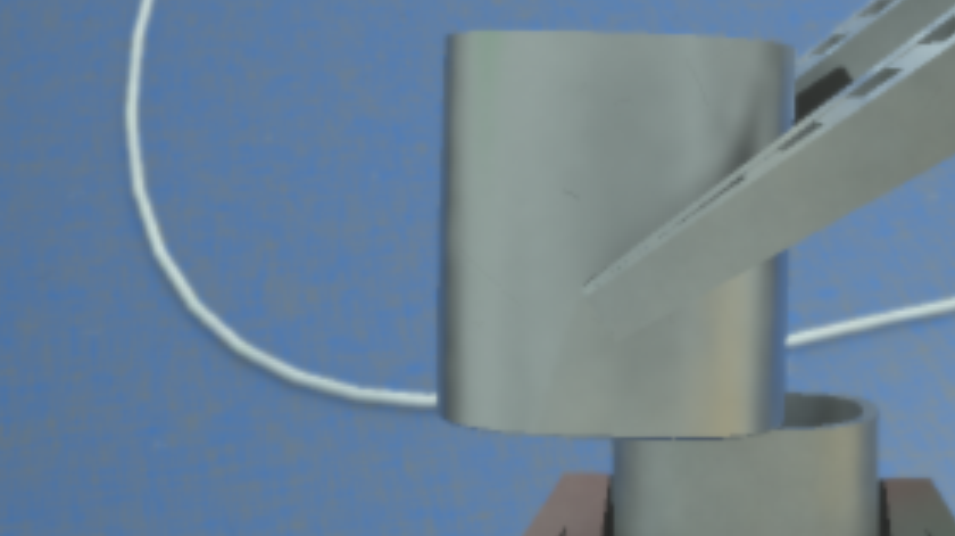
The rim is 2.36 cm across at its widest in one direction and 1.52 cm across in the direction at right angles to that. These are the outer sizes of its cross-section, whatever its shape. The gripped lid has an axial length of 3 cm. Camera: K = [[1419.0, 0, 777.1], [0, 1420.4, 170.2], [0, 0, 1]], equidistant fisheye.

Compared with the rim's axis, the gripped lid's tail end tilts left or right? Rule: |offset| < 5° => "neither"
neither
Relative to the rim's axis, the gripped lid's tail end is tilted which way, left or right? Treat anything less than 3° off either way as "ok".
ok
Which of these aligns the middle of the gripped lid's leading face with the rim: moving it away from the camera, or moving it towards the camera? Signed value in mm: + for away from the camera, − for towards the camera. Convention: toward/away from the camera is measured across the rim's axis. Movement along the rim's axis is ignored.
8
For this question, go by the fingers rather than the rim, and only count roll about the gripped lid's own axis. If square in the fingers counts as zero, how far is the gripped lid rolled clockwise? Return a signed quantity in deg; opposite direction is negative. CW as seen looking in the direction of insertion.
7
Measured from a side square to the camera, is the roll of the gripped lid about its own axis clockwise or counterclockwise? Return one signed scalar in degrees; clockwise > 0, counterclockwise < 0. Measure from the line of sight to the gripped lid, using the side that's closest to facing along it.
2
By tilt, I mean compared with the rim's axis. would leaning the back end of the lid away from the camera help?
no
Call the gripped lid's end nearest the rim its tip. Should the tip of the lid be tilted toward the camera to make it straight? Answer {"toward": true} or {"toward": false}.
{"toward": false}
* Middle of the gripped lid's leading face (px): (610, 416)
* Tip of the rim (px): (744, 410)
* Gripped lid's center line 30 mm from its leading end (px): (619, 50)
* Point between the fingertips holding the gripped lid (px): (586, 288)
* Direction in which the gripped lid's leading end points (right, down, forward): [-0.03, 1.00, 0.00]
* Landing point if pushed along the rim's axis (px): (610, 434)
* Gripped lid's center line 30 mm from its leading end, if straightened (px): (604, 48)
